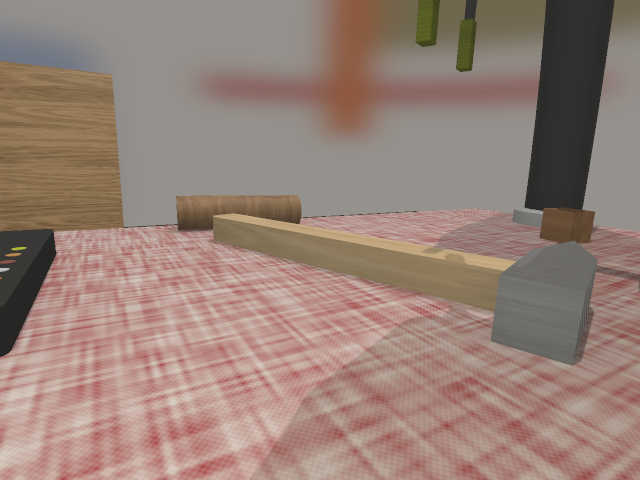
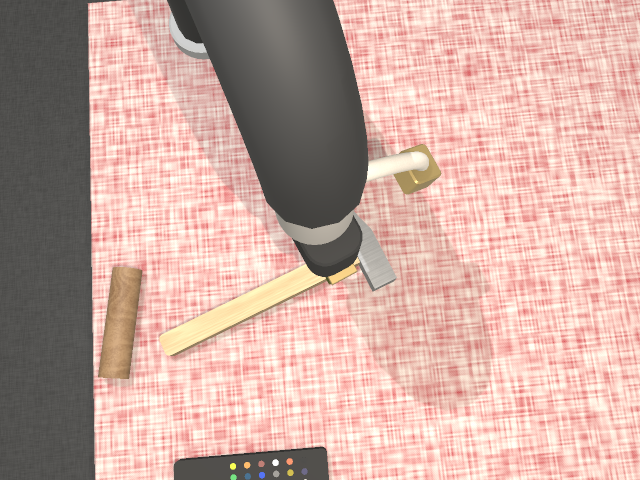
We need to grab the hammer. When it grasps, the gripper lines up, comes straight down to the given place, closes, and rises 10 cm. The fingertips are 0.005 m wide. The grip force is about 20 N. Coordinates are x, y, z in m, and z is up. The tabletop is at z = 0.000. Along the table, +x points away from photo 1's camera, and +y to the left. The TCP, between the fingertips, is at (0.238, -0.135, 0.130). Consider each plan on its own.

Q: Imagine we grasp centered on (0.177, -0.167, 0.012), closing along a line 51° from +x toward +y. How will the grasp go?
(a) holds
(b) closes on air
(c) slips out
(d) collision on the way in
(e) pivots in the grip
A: a

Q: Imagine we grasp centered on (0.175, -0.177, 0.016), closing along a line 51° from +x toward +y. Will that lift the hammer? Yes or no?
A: Yes

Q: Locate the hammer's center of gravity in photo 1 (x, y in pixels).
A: (513, 282)
